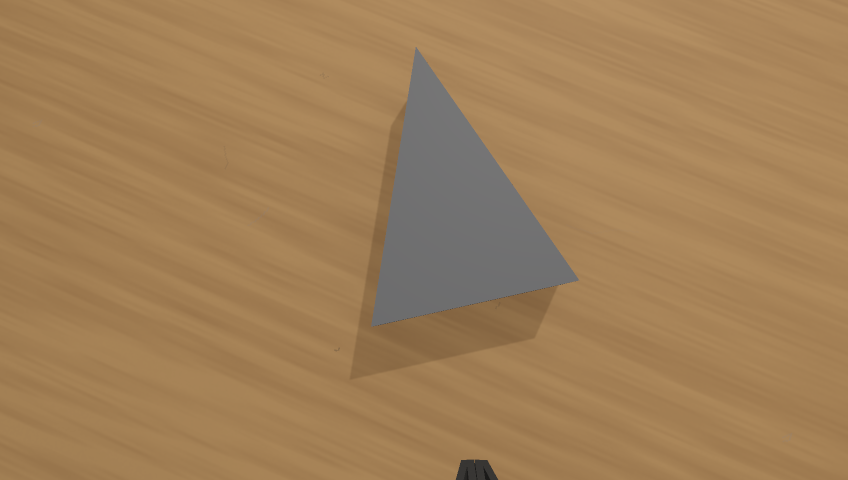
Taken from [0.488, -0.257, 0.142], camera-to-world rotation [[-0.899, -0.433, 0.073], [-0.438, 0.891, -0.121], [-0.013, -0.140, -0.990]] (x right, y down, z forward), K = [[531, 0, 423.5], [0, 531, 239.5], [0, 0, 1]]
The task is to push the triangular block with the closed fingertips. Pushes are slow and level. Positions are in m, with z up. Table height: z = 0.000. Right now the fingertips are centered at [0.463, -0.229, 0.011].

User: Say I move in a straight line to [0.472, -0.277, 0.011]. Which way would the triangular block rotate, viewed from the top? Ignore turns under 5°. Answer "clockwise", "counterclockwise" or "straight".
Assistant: counterclockwise
